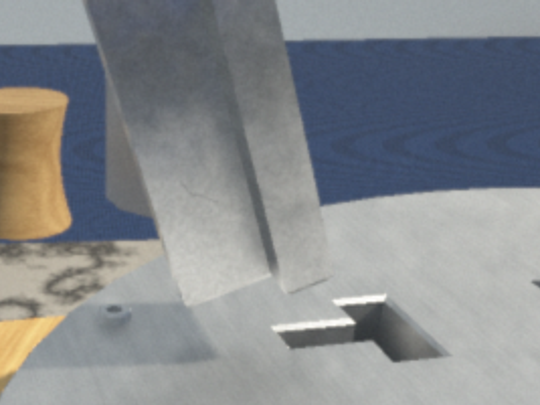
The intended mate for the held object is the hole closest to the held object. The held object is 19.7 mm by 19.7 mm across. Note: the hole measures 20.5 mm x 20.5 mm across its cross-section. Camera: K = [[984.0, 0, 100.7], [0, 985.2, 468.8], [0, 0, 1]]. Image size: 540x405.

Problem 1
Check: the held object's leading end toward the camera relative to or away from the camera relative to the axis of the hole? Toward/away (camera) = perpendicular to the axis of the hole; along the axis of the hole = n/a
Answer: Toward

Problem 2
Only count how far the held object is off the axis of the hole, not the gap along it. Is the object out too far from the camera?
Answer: No

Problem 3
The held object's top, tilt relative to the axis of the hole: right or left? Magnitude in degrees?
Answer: Left, 17°

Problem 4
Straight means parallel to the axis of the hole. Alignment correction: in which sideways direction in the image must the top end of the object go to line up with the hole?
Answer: Right

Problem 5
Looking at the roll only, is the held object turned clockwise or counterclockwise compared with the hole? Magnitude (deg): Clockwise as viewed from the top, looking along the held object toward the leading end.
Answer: Clockwise, 2°

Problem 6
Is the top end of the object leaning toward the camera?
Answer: Yes

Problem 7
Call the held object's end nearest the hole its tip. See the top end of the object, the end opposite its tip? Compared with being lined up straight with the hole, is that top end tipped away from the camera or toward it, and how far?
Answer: Toward the camera, 8 degrees.
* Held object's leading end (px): [246, 278]
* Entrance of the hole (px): [349, 330]
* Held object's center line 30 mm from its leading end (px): [190, 73]
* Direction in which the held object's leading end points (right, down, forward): [0.32, 0.75, 0.58]
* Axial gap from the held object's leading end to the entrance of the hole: 9 mm
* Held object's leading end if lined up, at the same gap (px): [357, 276]
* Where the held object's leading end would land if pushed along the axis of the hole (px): [242, 332]
